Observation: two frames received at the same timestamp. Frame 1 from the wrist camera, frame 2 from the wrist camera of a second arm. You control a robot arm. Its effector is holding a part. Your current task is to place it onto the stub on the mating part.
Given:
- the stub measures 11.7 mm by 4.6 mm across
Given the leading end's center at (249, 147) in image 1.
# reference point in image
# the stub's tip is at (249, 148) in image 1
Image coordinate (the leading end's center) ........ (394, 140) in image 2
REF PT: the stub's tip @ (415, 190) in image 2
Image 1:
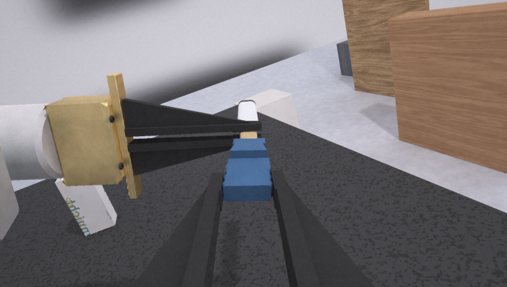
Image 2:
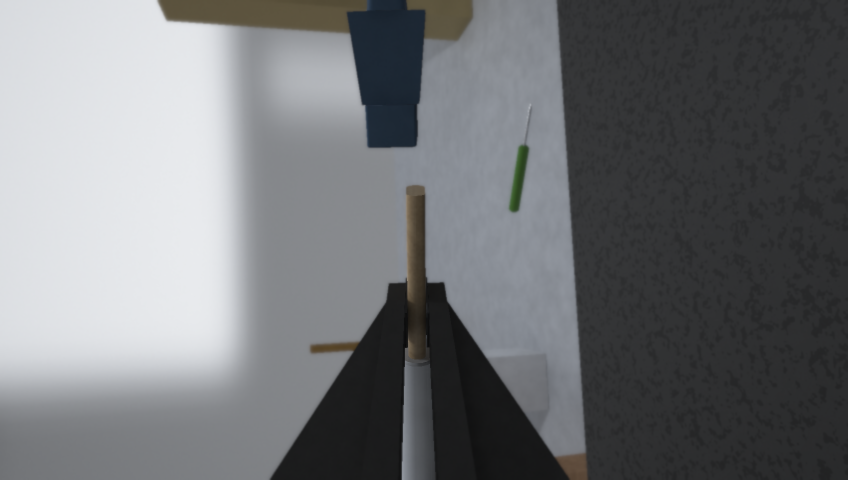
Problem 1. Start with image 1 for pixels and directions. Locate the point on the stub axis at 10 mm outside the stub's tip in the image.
(249, 153)

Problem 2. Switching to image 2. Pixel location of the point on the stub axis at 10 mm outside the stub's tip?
(415, 148)

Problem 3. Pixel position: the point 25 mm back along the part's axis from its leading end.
(389, 26)

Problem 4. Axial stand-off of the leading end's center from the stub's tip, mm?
12 mm

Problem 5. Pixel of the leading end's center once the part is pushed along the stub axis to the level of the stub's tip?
(395, 190)

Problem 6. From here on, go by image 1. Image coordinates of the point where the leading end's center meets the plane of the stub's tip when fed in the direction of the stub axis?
(249, 140)

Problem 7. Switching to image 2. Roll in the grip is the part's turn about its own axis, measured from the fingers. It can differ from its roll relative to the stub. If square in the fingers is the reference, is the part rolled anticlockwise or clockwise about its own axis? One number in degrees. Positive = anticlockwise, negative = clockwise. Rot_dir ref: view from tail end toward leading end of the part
0

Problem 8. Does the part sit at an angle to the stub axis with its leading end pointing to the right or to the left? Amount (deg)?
right, 1 degree

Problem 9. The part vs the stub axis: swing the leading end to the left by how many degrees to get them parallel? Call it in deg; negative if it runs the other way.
+1

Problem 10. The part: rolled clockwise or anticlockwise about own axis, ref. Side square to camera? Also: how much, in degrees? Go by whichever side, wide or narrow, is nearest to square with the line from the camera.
clockwise, 4 degrees

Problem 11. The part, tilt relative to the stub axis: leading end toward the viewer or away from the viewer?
away

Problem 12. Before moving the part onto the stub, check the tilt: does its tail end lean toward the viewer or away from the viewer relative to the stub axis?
toward

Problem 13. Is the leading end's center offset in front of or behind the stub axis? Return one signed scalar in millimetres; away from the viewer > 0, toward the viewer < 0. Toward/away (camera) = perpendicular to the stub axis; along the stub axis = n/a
0
